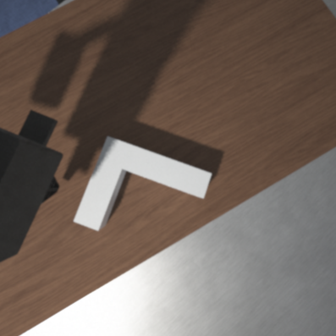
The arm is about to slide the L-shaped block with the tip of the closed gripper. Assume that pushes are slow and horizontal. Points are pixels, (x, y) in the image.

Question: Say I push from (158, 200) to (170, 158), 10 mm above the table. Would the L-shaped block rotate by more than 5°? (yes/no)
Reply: yes
